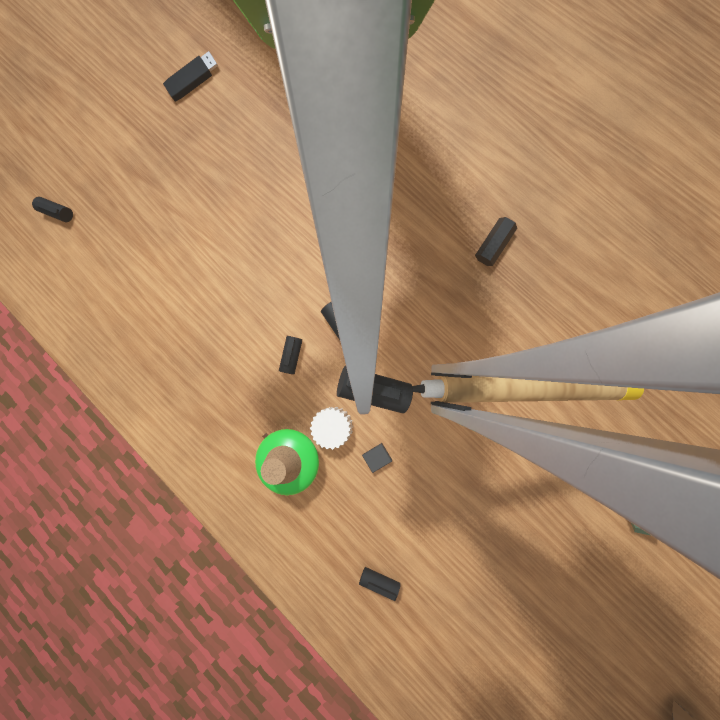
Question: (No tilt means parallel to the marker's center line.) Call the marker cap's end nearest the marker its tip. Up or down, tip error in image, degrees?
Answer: Down 15°

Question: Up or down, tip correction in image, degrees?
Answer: Up 15°

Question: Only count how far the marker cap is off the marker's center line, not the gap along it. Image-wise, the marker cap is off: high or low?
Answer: Low

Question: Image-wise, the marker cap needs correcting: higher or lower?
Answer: Higher

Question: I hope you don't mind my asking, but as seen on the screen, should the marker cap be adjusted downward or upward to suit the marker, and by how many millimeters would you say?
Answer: Upward, 4 mm
